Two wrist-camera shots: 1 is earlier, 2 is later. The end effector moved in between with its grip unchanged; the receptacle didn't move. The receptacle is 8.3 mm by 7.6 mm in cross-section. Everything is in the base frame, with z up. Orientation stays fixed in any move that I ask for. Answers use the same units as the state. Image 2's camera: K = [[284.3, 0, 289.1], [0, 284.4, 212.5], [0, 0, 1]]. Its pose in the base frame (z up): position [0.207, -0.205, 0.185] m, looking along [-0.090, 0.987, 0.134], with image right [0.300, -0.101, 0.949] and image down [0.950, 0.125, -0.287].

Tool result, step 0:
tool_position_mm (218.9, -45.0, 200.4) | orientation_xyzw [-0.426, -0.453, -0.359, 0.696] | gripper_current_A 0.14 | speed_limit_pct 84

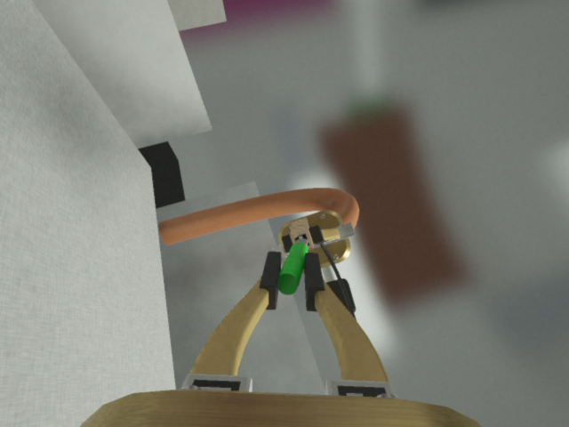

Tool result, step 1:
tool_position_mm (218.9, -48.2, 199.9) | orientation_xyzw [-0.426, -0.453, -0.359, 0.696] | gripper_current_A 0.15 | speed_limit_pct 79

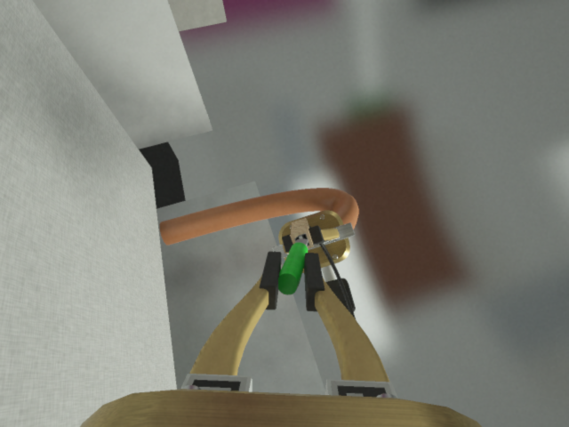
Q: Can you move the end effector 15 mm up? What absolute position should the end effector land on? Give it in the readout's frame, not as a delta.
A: (218.9, -48.2, 214.9)
